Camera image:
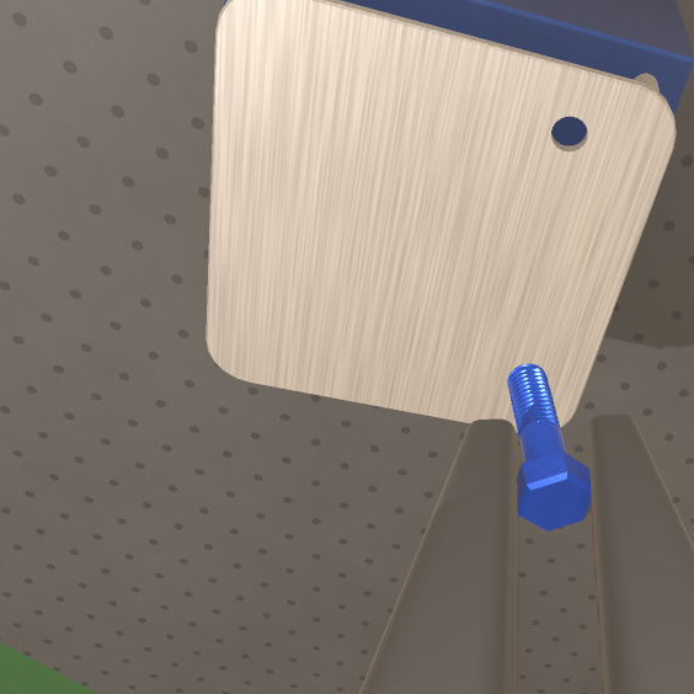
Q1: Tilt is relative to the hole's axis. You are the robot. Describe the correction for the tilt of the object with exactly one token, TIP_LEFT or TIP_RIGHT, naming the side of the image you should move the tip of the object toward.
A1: TIP_RIGHT
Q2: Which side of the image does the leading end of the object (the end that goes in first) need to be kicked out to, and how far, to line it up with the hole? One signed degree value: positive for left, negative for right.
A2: -8°
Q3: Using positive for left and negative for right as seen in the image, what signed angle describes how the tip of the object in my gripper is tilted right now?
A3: 8°
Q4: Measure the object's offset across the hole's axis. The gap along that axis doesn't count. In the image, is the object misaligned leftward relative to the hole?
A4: Yes
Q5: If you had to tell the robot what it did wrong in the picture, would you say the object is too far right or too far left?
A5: I'd say it's too far left.
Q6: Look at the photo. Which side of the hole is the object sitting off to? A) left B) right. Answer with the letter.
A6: A
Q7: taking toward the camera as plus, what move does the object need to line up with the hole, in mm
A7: +13.1 mm
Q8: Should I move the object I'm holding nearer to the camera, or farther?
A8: I should move it nearer.
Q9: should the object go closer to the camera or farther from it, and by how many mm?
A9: closer to the camera, 13.1 mm
